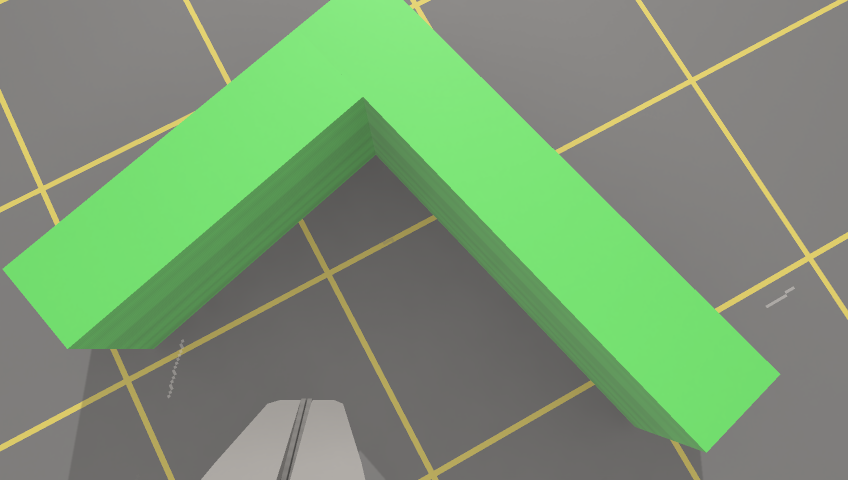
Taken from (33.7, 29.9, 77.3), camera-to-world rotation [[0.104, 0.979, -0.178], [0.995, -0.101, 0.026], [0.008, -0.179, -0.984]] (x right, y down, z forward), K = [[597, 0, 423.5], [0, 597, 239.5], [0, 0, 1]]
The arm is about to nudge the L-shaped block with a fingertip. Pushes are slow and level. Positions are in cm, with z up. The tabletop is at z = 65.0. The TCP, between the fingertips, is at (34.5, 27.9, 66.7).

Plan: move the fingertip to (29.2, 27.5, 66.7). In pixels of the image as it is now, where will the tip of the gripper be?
(269, 119)

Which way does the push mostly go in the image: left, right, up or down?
up

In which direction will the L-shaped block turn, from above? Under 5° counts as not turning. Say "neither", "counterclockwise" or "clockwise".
clockwise

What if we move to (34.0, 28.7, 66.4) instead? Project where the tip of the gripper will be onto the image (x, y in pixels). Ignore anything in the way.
(353, 373)

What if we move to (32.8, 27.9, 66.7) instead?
(301, 312)
